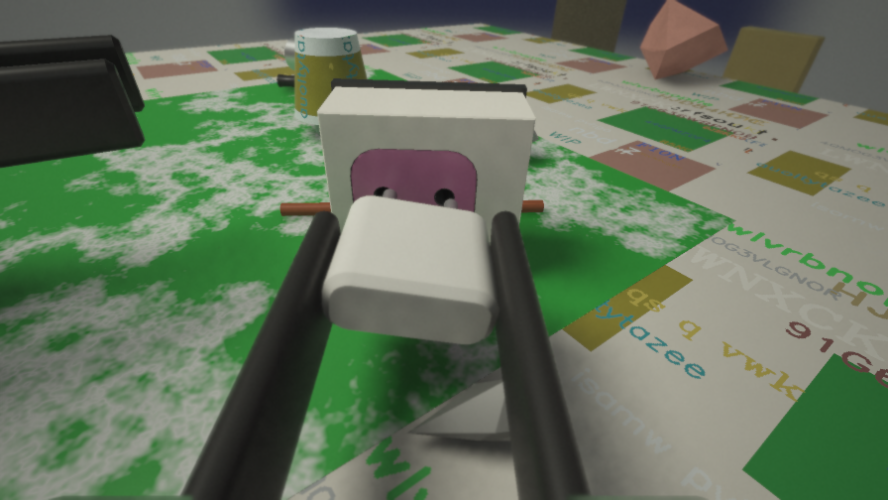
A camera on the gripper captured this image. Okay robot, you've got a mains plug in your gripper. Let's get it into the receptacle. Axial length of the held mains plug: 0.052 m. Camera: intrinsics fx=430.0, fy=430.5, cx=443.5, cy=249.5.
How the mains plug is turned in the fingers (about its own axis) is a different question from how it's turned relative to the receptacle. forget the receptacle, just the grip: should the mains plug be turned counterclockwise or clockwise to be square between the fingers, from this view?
counterclockwise
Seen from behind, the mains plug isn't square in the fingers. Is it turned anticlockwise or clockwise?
clockwise
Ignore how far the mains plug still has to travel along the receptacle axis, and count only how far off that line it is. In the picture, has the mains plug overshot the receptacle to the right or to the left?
It has overshot to the right.
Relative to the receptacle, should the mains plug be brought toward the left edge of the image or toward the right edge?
It should be brought toward the left edge.
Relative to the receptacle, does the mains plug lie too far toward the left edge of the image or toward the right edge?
It lies too far toward the right edge.
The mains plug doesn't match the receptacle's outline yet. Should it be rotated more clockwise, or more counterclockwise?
It should be rotated more counterclockwise.
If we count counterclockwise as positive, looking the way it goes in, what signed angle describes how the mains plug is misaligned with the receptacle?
-8.7°
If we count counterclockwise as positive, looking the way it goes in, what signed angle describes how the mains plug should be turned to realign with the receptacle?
8.7°
